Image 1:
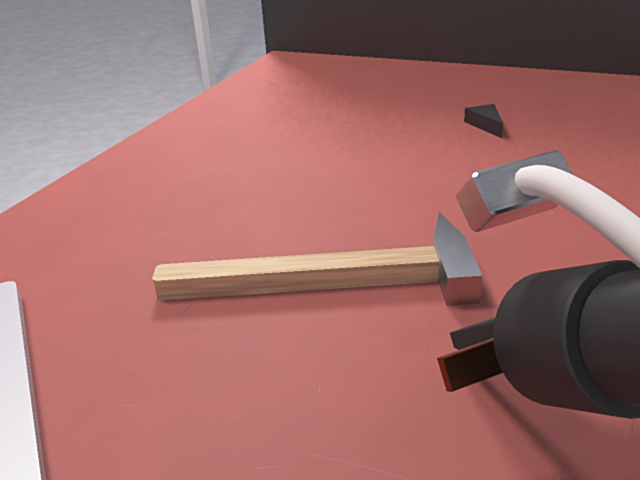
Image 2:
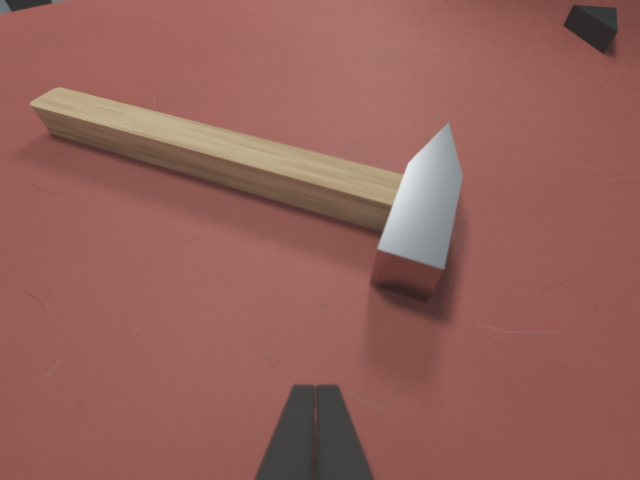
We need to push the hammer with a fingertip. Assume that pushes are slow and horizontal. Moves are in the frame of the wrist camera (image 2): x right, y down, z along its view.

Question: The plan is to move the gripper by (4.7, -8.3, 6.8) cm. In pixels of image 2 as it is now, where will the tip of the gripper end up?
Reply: (415, 161)

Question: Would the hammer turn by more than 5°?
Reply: Yes
